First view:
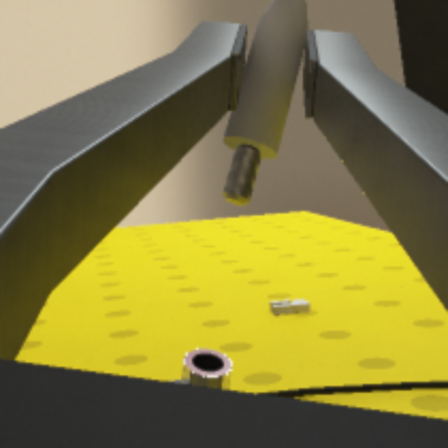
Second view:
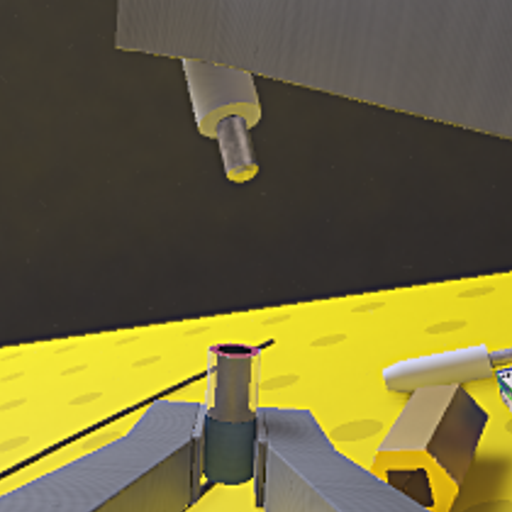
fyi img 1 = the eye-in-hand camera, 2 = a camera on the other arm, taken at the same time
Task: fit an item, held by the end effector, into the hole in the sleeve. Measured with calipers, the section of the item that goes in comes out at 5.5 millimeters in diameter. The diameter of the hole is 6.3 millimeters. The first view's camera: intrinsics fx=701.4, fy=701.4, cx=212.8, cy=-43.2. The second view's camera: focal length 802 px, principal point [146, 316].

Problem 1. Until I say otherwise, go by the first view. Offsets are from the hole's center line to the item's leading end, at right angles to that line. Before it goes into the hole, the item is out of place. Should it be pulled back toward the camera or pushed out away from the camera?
Pulled back
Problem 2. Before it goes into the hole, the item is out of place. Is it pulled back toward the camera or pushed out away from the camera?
Pushed out
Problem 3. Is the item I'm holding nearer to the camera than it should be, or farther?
It's farther than it should be.
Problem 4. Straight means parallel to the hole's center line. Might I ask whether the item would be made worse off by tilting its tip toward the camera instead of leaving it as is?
Yes
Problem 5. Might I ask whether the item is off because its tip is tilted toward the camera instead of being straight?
Yes
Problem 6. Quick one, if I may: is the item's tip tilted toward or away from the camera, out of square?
Toward
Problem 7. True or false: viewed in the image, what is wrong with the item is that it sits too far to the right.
True
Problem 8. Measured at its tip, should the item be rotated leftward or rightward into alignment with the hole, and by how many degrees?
Rightward, 9°
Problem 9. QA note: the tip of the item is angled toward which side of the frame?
Left
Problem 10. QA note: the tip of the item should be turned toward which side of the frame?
Right
